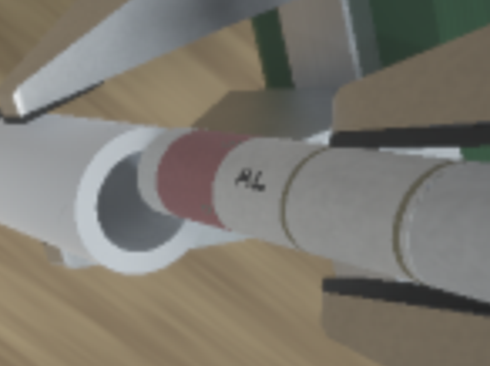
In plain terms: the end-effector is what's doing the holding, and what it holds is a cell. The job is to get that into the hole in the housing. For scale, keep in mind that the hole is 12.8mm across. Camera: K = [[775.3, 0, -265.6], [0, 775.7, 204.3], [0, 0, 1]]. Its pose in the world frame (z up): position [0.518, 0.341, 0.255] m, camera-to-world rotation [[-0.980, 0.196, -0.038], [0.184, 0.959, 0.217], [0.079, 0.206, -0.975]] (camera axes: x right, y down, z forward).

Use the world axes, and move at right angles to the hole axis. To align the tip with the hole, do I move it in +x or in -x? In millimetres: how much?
4.1 mm +x
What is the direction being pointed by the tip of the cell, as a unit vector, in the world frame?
[0.09, 0.01, -1.00]
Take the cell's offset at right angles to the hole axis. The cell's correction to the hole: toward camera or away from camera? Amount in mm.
Toward camera, 2.5 mm.
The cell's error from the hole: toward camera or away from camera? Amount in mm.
Away from camera, 2.5 mm.
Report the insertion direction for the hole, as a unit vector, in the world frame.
[0.09, 0.01, -1.00]
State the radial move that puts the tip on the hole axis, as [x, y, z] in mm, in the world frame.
[4.1, 3.0, 0.4]
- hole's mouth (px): (144, 201)
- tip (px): (173, 170)
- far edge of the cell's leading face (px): (209, 178)
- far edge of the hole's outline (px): (188, 211)
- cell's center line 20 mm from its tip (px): (322, 199)
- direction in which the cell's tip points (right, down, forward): [-0.16, -0.18, 0.97]
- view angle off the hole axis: 38 degrees
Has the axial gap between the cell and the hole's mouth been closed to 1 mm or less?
yes
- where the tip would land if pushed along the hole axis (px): (173, 170)
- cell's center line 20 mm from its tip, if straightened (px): (322, 199)
